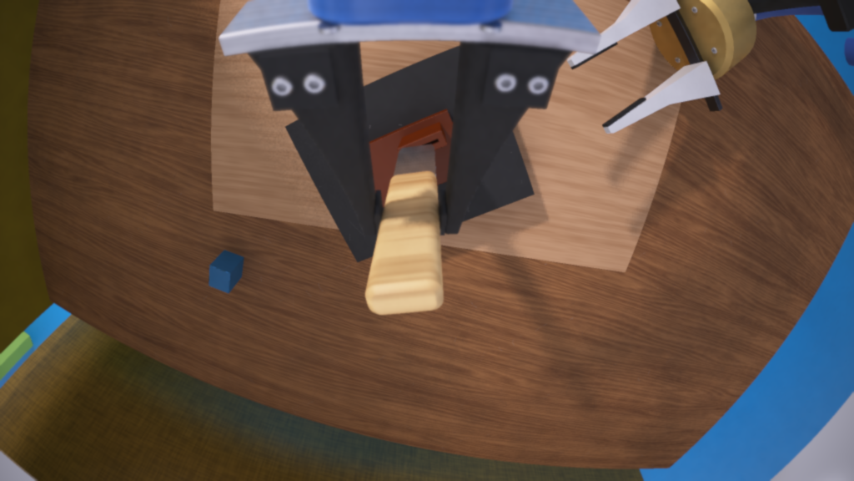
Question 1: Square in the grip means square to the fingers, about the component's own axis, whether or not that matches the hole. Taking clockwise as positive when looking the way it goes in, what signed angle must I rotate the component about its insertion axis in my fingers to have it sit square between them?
8°

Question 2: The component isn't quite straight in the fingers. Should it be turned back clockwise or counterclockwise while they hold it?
It should be turned back clockwise, 8 degrees.

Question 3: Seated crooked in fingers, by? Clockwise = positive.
-8°

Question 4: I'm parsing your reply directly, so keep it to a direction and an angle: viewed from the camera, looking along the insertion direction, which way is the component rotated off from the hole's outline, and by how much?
clockwise 15°

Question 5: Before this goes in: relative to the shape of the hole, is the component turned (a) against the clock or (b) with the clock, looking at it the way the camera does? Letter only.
b

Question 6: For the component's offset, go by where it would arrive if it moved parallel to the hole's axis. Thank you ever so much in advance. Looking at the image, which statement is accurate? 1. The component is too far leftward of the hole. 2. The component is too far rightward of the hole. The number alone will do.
1

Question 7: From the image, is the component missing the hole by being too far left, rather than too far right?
Yes

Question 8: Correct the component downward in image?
Yes

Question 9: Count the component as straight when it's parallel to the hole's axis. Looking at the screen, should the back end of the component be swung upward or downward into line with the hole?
upward
